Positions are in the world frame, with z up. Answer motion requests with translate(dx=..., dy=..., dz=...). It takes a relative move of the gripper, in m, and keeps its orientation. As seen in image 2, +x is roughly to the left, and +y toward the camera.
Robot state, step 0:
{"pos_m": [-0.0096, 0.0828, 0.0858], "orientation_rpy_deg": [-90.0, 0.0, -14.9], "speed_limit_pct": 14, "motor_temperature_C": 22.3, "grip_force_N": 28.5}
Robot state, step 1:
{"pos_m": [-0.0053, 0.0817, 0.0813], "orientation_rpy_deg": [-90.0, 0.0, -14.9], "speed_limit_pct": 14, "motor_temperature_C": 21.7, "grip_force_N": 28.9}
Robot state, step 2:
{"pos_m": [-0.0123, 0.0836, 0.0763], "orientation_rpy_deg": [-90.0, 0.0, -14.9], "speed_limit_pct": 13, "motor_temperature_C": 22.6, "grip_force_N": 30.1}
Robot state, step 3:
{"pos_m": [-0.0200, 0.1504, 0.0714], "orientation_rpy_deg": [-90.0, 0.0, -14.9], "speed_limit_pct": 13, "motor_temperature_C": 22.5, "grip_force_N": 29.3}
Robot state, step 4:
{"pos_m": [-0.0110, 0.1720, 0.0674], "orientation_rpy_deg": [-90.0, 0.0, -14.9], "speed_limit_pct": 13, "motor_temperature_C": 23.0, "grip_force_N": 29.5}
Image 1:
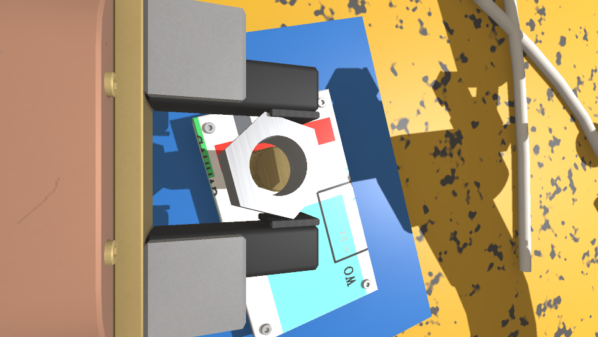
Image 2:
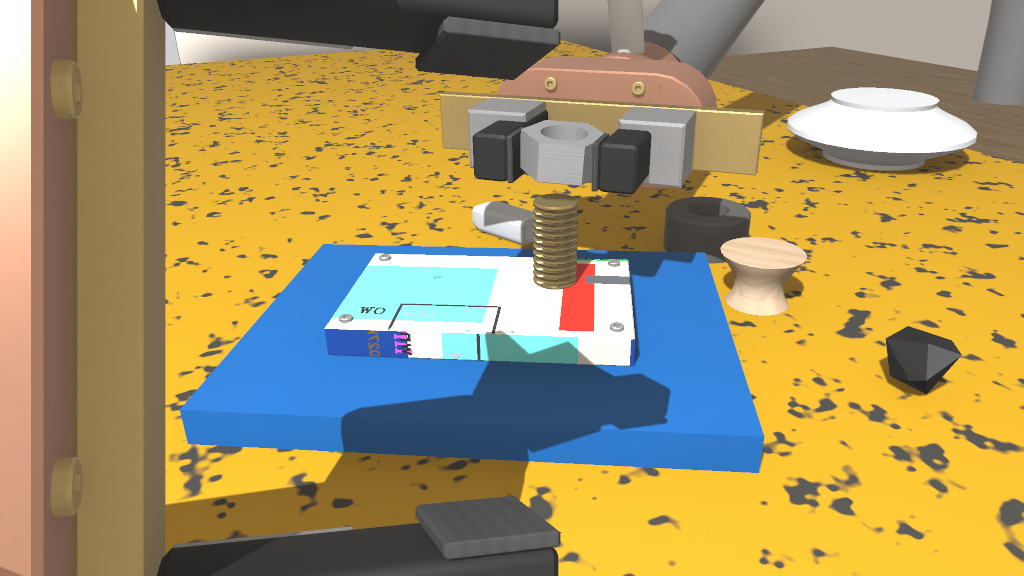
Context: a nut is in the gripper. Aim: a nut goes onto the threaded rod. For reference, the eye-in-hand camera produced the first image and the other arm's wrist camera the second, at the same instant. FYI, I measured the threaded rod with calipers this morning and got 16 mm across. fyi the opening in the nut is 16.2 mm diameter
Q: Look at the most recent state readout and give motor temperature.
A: 23.0 C
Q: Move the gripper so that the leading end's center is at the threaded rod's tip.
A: translate(dx=0.0016, dy=0.0070, dz=-0.0083)
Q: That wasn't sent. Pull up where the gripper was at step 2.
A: [-0.0123, 0.0836, 0.0763]
